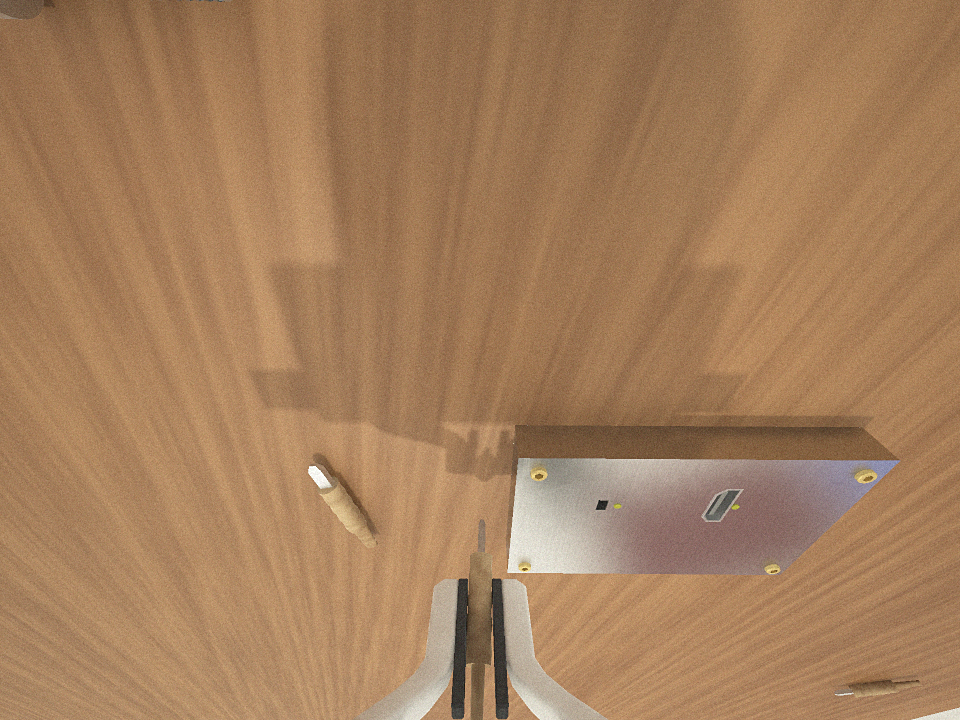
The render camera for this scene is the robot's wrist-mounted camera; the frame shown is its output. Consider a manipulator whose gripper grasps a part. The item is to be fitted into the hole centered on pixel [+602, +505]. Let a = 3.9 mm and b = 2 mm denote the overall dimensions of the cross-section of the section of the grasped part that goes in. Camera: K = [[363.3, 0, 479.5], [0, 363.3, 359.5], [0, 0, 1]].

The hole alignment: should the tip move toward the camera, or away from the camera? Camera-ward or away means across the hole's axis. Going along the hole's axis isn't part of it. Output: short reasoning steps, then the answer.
Tip at x=482, y=520, hole at x=602, y=505
Gap along the axis ≈ 0.3 mm
Pushed straight in, it lands at x=482, y=519
Its miss has a component of 4.0 px away from the camera
Scale that way ≈ 1.96 px/mm
Offset = 4.0 / 1.96 = 2.0 mm
Answer: Toward
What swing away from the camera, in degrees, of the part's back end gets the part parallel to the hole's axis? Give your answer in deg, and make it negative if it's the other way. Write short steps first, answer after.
If it were straight, the part would be seen about 60° from end-on
It's seen about 65° from end-on
Its back end leans 65 - 60 = 5° away from the camera, so its tip points toward the camera
Answer: -5
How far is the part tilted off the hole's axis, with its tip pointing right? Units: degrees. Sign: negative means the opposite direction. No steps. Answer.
2
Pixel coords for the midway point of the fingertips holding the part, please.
x=479, y=583
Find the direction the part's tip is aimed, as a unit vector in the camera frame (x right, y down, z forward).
[0.03, -0.66, 0.75]
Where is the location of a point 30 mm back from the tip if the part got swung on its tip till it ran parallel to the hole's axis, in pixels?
x=481, y=646
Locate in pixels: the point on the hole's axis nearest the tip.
x=602, y=506
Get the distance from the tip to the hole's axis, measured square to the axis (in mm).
34.4 mm
